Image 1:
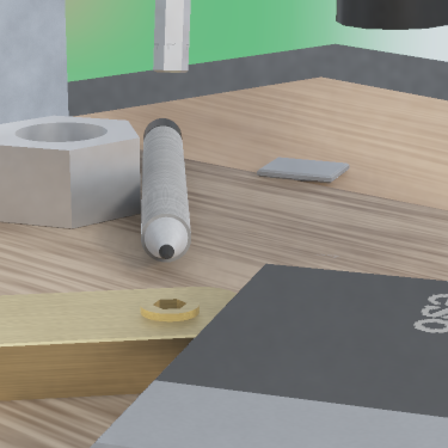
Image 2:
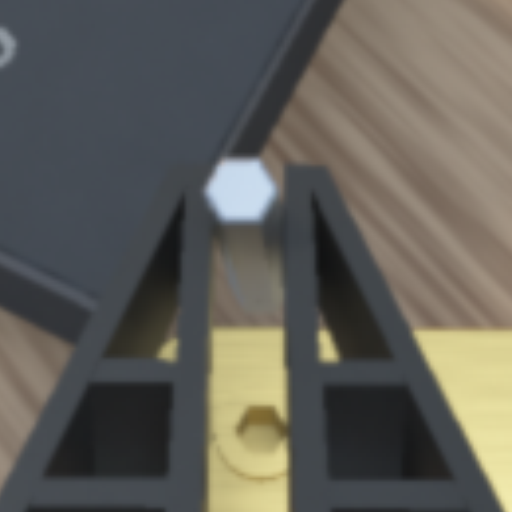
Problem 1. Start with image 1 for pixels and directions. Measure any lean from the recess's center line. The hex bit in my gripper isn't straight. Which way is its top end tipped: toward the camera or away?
Away from the camera.

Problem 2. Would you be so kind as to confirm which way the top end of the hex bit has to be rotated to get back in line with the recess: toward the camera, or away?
Toward

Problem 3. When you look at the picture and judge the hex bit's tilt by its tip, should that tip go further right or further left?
The tip should go further right.

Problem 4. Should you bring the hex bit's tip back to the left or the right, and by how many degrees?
The right, 2°
